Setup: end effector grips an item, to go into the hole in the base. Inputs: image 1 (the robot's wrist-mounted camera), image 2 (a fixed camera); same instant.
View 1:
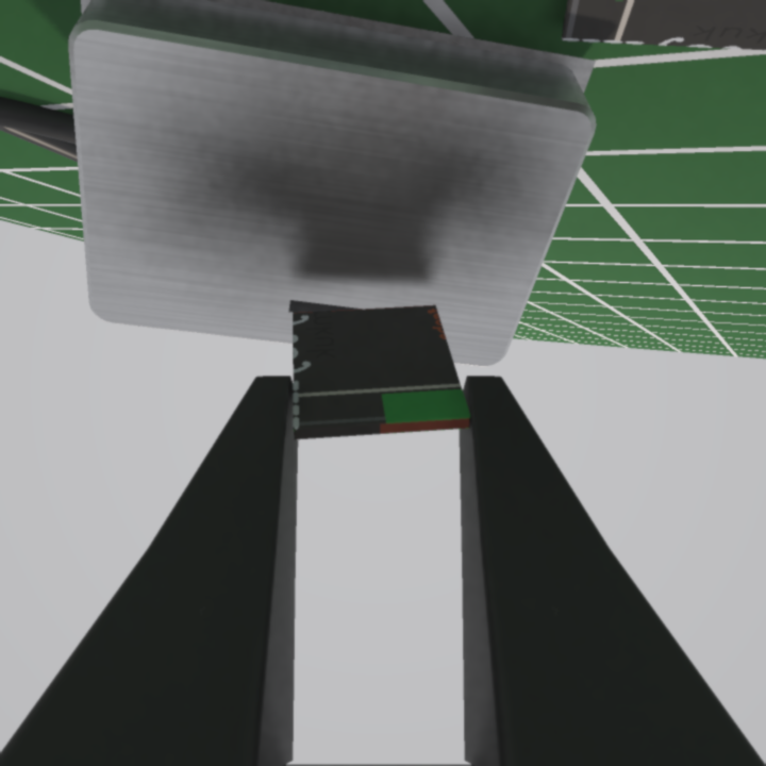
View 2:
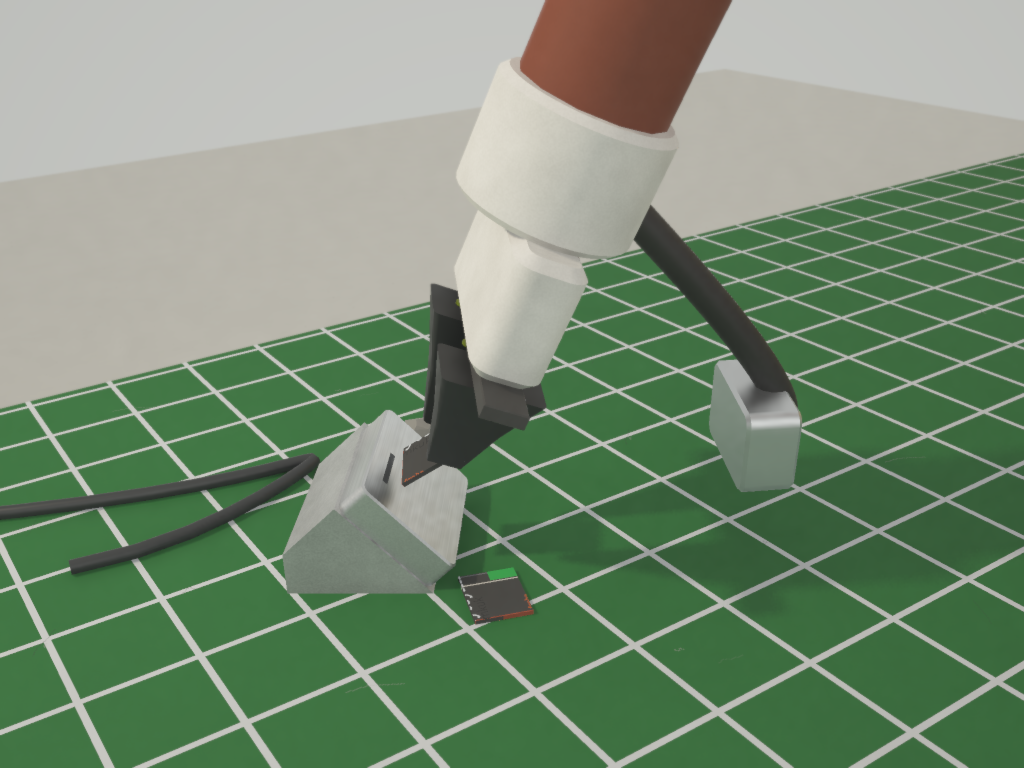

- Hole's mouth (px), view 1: x=359, y=314
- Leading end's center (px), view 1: x=364, y=313
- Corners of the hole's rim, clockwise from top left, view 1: x=290, y=299, x=429, y=317, x=426, y=328, x=288, y=312
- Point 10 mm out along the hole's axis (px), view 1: x=360, y=352
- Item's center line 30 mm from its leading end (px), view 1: x=381, y=420
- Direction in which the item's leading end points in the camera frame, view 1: [-0.09, -0.56, 0.82]
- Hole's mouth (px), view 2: x=388, y=468
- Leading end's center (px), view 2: x=403, y=467
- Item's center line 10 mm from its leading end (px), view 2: x=422, y=456
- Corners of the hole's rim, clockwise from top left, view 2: x=390, y=452, x=395, y=456, x=387, y=484, x=382, y=480
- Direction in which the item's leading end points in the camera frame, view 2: [-0.83, 0.49, 0.29]
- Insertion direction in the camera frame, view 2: [-0.71, 0.63, 0.32]
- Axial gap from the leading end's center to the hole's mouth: 4.7 mm
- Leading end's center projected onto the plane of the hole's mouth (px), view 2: x=396, y=474
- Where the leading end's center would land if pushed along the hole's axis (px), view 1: x=364, y=296
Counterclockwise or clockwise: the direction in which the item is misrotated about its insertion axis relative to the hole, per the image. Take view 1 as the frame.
counterclockwise
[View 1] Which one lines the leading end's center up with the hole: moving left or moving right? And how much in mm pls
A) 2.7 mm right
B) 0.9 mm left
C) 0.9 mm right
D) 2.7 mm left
B
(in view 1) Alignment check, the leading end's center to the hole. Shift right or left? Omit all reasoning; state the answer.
Left
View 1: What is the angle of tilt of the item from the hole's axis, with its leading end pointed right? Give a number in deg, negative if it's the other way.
-3
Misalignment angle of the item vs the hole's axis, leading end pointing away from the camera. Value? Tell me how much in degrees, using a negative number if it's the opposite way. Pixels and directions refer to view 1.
10
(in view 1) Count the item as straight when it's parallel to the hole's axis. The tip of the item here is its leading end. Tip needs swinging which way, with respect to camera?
Toward the camera.
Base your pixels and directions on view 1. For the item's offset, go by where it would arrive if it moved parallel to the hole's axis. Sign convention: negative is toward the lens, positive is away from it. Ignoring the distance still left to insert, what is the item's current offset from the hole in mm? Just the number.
-4.0
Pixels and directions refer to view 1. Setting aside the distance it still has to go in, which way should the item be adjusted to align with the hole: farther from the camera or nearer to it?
Farther
